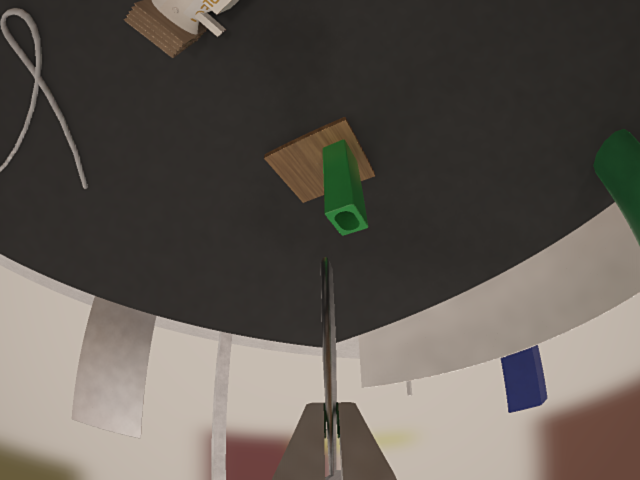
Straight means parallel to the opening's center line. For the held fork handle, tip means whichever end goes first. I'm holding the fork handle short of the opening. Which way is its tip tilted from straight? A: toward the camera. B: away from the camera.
B
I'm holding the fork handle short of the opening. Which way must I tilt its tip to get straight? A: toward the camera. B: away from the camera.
A
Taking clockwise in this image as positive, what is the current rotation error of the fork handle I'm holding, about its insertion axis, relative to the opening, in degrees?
+9°
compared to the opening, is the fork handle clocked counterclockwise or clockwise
clockwise
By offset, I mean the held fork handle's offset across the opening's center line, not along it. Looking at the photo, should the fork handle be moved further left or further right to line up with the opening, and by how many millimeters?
Further right, 13.0 mm
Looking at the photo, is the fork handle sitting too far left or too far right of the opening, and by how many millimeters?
Too far left, 13.0 mm
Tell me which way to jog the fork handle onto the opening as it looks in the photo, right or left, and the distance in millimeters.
Right, 13.0 millimeters
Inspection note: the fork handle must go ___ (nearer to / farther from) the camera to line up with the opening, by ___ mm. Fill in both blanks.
Nearer to, 9.3 mm
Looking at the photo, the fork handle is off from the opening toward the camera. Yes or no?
No
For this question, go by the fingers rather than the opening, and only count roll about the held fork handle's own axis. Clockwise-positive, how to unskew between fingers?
+20°
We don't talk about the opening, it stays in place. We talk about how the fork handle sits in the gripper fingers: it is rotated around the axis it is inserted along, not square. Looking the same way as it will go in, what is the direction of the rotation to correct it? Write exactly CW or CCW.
CW
